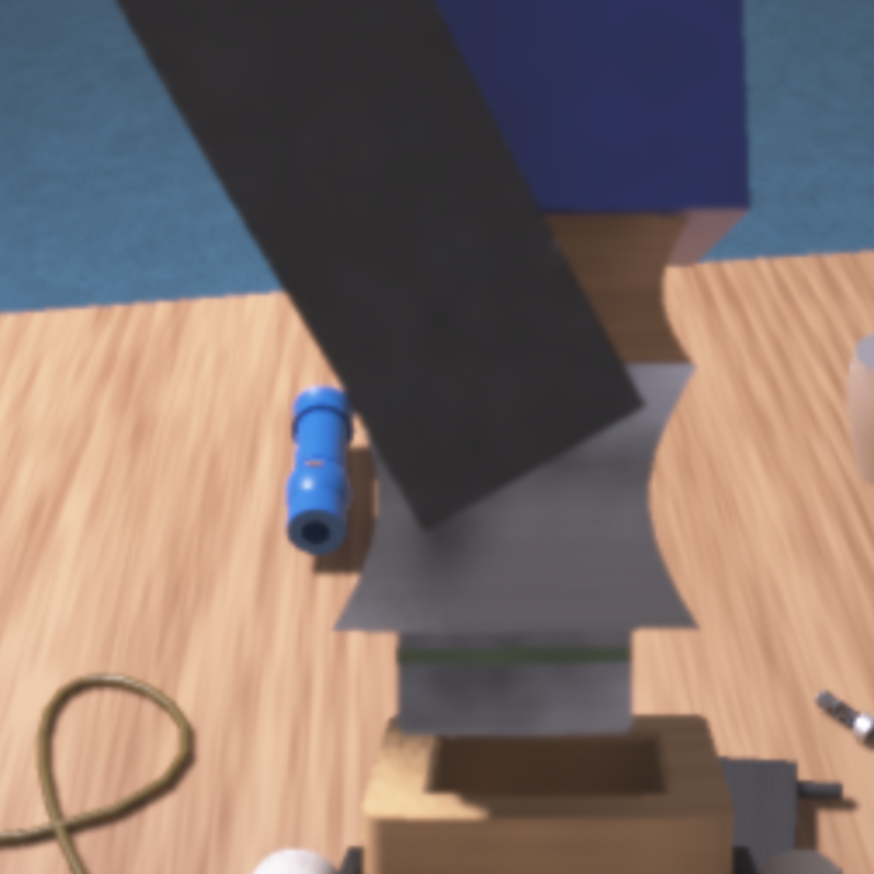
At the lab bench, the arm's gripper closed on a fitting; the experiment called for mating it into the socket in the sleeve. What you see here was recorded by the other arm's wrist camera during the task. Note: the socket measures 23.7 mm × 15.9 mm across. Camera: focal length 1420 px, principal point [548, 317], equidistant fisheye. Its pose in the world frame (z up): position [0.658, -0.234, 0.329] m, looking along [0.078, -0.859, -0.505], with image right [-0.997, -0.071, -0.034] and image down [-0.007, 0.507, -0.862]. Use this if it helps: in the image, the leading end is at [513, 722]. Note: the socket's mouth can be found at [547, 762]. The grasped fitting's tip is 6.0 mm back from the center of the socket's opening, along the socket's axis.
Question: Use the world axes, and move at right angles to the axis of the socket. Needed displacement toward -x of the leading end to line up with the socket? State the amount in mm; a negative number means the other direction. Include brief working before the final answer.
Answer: Move to the right ≈ 3.5 mm, along [-1.00, -0.08, -0.04]
Move further from the camera ≈ 3.7 mm, along [0.09, -0.90, -0.43]
x: 3.5 × -1.0 + 3.7 × 0.09 = -3.2 mm
Answer: 3.2
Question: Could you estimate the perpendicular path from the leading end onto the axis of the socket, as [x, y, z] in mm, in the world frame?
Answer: [-3.1, -3.6, -1.7]
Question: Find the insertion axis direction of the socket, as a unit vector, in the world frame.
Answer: [0.00, 0.43, -0.90]
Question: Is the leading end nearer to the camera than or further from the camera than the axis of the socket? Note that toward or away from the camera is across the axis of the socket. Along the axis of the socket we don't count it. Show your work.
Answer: Leading end at [513, 722], socket at [547, 762]
Gap along the axis ≈ 6.0 mm
Pushed straight in, it lands at [514, 776]
Its miss has a component of 13.8 px nearer to the camera
Scale that way ≈ 3.73 px/mm
Offset = 13.8 / 3.73 = 3.7 mm
Answer: nearer
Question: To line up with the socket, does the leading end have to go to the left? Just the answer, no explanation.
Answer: no
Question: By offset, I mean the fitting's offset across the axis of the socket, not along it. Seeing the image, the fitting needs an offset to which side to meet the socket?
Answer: The right
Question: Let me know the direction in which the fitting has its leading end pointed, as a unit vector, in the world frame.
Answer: [-0.02, 0.59, -0.80]
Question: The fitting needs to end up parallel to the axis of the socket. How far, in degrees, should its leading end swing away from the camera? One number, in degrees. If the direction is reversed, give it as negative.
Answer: 11
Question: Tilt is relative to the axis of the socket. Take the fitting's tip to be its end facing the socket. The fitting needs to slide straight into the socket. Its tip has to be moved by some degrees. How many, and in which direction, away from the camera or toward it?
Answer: 11 degrees, away from the camera.
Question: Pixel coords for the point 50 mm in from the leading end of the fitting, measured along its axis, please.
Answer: [511, 229]
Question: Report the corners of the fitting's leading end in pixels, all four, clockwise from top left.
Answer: [411, 710], [613, 708], [626, 733], [403, 735]
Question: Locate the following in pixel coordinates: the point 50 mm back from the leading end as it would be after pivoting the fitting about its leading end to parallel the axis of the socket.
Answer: [511, 222]
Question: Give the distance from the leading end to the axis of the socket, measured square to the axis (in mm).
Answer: 5.1 mm
